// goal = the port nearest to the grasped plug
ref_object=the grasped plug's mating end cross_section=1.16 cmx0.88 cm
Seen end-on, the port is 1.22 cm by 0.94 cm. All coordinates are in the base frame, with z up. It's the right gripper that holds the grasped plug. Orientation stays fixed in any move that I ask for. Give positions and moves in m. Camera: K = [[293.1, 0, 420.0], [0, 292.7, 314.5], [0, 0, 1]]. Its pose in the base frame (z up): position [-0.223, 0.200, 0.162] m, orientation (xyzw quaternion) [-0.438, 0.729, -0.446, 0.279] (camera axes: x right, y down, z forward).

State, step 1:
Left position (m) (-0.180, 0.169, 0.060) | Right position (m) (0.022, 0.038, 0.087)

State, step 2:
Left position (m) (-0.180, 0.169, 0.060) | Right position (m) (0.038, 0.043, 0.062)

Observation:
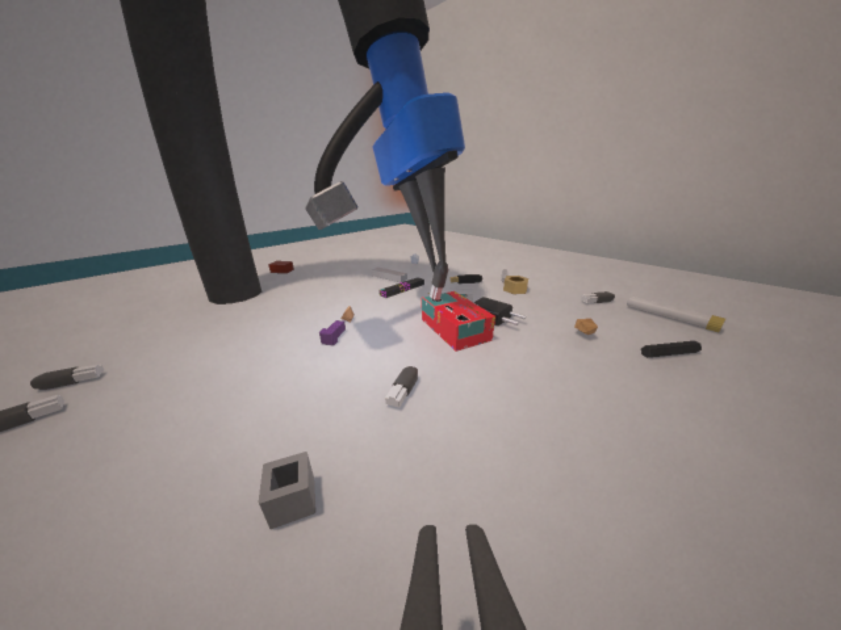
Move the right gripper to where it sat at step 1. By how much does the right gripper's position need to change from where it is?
(-0.016, -0.005, 0.025)
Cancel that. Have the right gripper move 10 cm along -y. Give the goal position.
(0.038, -0.057, 0.062)
